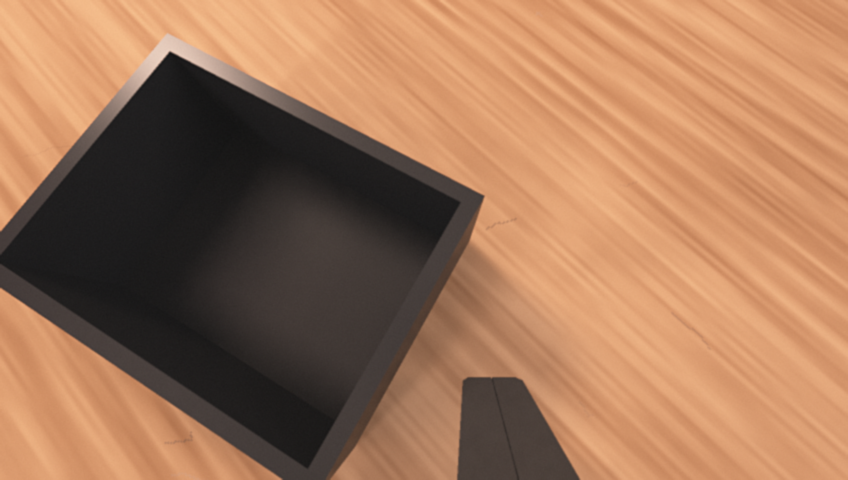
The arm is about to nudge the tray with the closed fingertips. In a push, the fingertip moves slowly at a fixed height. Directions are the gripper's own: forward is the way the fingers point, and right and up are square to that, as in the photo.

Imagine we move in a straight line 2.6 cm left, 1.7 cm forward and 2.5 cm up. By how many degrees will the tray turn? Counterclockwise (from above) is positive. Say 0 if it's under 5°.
10
